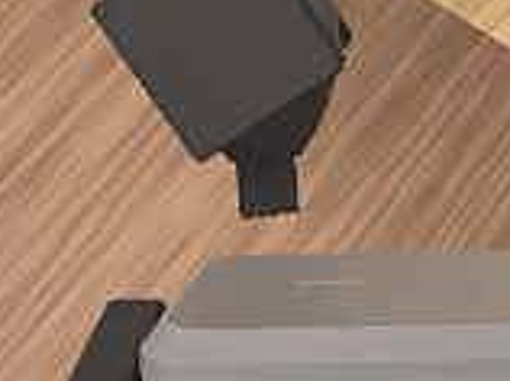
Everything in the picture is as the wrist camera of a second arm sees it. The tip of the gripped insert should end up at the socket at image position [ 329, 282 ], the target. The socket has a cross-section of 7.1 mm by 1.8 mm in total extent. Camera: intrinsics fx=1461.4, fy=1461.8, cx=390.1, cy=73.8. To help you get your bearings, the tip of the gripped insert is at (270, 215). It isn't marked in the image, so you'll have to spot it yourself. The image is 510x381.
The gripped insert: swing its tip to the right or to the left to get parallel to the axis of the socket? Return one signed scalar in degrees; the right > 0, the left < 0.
-3
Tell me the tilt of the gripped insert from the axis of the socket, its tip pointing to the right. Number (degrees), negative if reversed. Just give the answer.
3
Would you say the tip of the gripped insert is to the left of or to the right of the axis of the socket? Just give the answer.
left
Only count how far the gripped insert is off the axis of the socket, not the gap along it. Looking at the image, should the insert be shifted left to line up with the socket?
No
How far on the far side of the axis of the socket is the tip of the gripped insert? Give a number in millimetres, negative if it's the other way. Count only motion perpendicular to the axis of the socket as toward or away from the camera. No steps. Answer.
23.3
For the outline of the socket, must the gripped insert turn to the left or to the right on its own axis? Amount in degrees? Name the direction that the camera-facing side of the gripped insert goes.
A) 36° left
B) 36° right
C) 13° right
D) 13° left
D
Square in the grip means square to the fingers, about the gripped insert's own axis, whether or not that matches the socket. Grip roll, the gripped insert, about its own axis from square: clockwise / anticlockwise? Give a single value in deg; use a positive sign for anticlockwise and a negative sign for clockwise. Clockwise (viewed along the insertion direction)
13
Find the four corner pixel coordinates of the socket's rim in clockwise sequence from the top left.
(291, 280), (369, 279), (368, 284), (289, 285)
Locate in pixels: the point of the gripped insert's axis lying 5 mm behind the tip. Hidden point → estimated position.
(266, 168)
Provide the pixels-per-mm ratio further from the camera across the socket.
2.4
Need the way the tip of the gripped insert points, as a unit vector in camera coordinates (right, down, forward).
[0.07, 0.98, 0.17]
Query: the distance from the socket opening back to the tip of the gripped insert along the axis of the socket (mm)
2.3
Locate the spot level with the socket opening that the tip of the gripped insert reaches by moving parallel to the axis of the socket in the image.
(270, 236)
